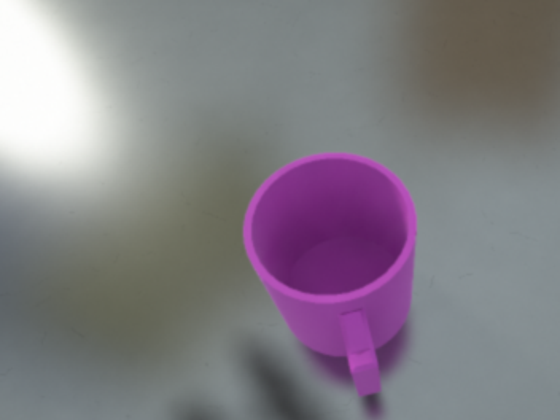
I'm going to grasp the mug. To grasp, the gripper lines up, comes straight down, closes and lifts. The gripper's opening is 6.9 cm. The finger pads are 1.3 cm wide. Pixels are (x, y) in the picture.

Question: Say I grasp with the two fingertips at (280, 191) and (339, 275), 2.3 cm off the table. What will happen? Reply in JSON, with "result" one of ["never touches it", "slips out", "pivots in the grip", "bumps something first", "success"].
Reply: {"result": "success"}
